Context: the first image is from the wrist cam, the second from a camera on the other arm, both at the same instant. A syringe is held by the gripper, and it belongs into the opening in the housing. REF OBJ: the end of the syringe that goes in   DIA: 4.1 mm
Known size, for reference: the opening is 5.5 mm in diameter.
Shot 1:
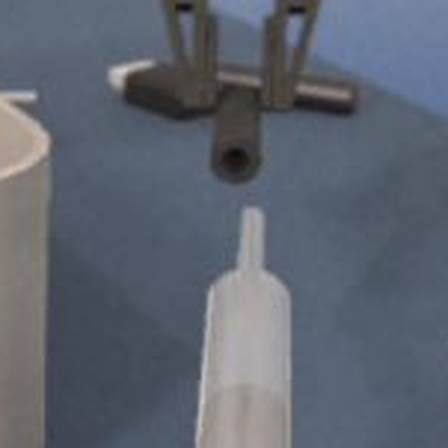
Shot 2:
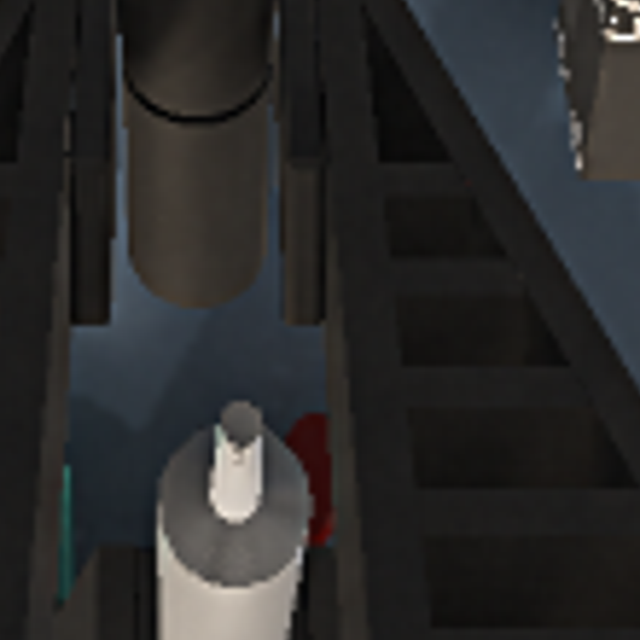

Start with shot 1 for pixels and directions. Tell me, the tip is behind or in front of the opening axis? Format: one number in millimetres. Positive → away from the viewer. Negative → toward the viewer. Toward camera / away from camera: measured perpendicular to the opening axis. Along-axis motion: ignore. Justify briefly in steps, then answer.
Shot 1: tip at (252, 215), opening at (235, 161)
Shot 2: tip at (241, 424), opening at (197, 244)
Let g be the gap along the axis, d the offset away from shot 1's camera, and s the offset to the right in shot 1
s ≈ 3.4 mm
In shot 1 it looks 9.0 mm out along the axis: 0.32 g + 0.95 d - 0.02 s = 9.0
In shot 2 it looks 12.7 mm out along the axis: 0.49 g - 0.87 d - 0.01 s = 12.7
Solving: g = 26.9 mm, d = 0.5 mm
Answer: +0.5
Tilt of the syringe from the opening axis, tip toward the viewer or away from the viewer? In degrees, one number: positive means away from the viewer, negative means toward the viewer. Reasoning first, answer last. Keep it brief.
Tip at (252, 215)
50 mm back along its center line: (244, 414)
If it were straight, that would be at (250, 349)
The difference has a component of 69.4 px away from the viewer
At about 6.61 px/mm, that's 69.4 / 6.61 = 10.5 mm
Its tail end leans asin(10.5 / 50) = 12° that way, so its tip points toward the viewer
Answer: -12
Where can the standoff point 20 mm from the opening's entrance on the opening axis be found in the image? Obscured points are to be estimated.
(233, 198)
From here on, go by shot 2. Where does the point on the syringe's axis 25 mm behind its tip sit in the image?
(234, 504)
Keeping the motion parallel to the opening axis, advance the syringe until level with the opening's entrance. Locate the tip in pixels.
(245, 237)
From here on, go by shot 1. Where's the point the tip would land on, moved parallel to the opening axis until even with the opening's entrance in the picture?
(253, 164)
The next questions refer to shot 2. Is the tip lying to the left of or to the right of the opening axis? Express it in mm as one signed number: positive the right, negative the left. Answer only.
+3.4
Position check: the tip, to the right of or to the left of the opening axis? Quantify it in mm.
3.4 mm right
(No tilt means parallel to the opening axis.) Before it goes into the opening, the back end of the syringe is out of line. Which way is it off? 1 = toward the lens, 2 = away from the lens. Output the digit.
2
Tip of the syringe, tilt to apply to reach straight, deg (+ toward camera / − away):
-12°
